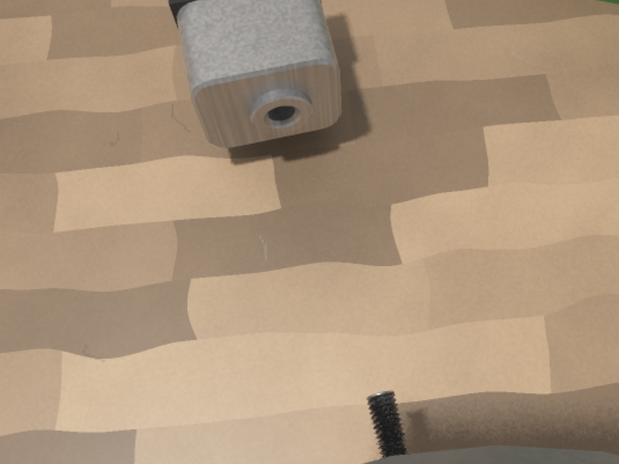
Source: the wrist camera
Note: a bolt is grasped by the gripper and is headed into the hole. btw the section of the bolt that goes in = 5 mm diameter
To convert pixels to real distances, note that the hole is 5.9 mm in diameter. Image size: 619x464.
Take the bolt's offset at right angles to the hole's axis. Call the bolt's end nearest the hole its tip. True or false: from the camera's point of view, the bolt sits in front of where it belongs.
True
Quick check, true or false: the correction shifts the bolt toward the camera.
False
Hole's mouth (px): (282, 117)
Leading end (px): (380, 394)
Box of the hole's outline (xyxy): [268, 108, 296, 125]
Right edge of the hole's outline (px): (295, 114)
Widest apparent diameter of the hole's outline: 28 px
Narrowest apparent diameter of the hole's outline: 16 px
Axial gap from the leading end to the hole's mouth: 64 mm
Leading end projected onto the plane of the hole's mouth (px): (300, 77)
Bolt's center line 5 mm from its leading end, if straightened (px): (387, 424)
